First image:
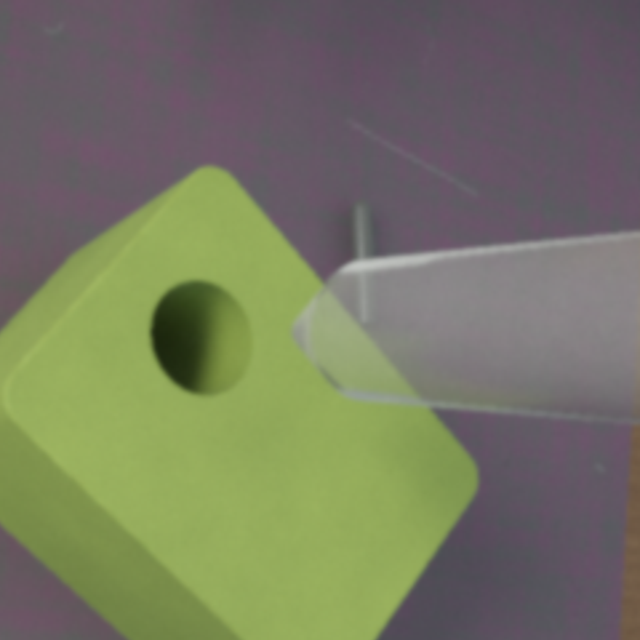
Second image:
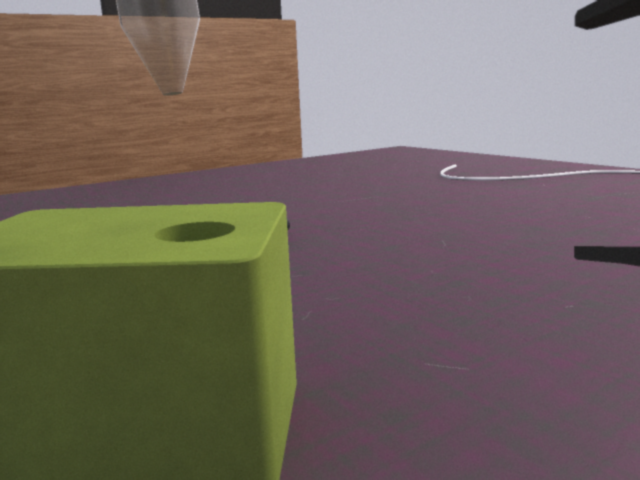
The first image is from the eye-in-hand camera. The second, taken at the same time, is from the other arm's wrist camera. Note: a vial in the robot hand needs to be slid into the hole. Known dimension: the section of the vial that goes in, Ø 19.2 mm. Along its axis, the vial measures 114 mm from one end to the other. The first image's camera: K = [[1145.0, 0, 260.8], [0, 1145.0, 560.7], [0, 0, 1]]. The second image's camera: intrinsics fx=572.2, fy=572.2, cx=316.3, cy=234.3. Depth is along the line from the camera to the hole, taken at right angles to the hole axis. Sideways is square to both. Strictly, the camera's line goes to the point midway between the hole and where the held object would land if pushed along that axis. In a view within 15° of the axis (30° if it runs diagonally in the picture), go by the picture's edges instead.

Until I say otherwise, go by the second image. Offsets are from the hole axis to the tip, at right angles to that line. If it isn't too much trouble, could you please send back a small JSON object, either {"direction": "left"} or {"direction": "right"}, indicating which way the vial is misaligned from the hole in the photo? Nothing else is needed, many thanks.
{"direction": "left"}
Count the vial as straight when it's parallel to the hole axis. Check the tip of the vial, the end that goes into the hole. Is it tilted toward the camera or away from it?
Toward the camera
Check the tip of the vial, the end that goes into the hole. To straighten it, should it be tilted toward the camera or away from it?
Away from it
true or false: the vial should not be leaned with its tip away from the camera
false
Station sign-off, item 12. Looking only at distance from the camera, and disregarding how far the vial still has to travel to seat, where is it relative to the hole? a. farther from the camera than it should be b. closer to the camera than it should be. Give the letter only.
a
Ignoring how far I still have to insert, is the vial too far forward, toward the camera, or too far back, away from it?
It's too far back.
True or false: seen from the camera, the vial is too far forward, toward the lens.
False
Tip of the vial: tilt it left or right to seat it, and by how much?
Left by 4°
